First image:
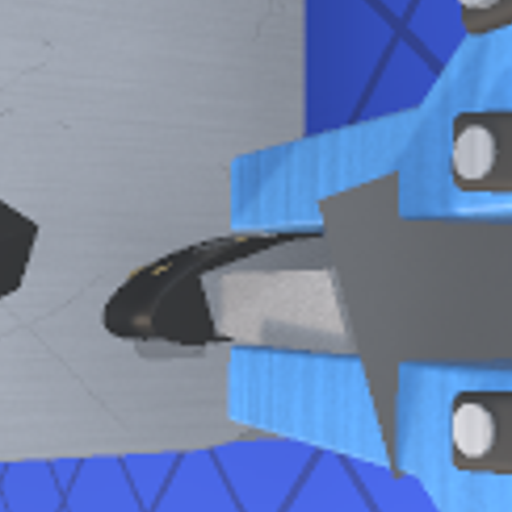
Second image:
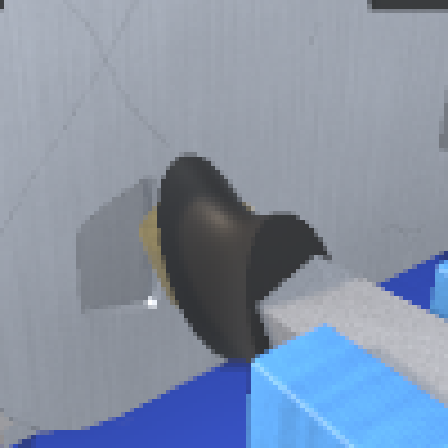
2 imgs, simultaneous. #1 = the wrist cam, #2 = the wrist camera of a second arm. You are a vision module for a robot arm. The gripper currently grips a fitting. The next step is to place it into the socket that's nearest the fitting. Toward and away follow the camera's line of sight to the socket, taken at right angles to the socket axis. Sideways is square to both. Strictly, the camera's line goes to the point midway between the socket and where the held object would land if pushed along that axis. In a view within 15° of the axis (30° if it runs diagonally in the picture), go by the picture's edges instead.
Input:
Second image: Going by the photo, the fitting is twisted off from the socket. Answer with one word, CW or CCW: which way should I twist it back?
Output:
CW

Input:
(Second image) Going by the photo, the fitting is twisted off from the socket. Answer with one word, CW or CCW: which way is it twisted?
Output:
CCW

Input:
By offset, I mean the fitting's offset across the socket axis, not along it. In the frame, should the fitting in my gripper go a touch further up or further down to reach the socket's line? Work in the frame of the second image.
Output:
down

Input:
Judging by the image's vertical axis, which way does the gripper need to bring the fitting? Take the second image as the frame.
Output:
Down

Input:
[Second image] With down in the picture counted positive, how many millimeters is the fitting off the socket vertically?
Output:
-5.4 mm

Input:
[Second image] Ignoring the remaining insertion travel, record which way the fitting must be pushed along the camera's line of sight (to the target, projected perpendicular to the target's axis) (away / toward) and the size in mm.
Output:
Toward, 1.7 mm
